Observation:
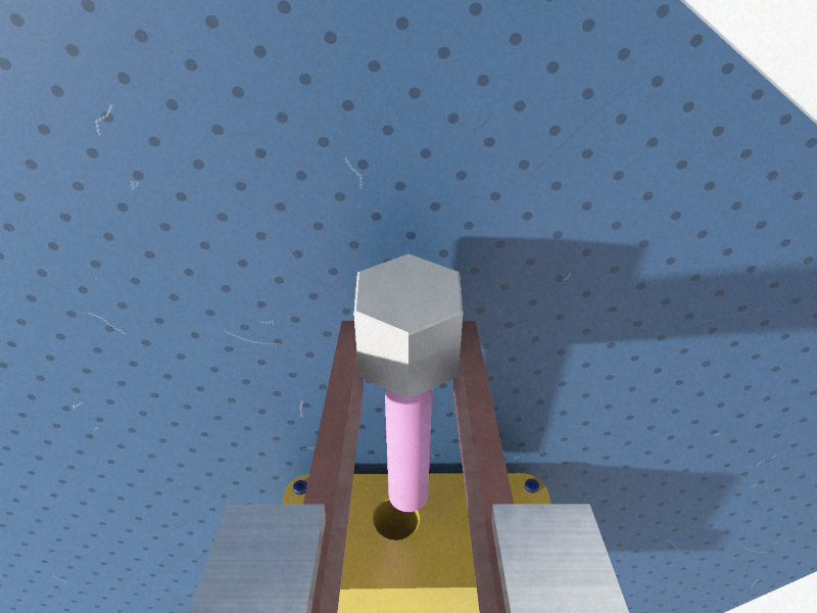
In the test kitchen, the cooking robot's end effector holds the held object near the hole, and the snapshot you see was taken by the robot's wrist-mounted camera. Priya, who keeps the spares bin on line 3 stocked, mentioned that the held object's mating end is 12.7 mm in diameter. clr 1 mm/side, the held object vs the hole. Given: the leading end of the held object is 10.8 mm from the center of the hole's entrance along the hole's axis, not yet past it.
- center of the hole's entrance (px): (396, 518)
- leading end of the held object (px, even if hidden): (408, 495)
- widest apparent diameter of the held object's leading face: 34 px
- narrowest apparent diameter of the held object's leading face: 30 px
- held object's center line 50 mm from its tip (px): (408, 397)
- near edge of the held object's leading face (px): (407, 510)
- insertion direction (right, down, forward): [-0.04, 0.74, 0.67]
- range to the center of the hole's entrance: 22.9 cm
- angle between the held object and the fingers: 71°
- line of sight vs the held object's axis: 31°
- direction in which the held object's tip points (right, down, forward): [0.00, 0.73, 0.69]
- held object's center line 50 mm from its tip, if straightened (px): (416, 394)
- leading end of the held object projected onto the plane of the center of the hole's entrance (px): (407, 512)
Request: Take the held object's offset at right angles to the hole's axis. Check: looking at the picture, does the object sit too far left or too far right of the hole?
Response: Too far right
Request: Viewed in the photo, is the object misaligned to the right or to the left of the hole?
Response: Right
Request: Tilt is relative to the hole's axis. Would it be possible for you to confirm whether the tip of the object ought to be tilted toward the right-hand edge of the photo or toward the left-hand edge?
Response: It ought to be tilted toward the left-hand edge.
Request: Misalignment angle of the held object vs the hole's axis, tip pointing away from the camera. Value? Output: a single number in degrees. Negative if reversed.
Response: 1
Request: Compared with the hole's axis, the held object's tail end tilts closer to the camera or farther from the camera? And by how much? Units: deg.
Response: closer, 1°
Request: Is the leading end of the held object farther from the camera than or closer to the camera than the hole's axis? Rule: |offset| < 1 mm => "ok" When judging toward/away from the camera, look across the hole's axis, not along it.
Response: farther
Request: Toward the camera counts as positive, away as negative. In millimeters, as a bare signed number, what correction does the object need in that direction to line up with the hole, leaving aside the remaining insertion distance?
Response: 2
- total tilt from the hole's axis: 3°
